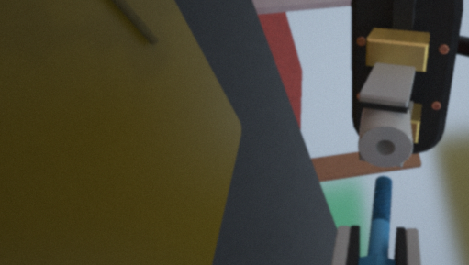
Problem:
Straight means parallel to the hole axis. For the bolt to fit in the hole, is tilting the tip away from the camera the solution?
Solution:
Yes

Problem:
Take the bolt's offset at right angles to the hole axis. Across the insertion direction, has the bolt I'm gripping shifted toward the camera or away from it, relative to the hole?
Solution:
It has shifted away from the camera.

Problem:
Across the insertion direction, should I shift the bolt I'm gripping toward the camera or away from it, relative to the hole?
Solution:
I should shift it toward the camera.

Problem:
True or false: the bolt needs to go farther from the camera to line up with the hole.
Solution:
False

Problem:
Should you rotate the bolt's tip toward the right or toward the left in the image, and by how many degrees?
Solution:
Toward the left, 2.9°
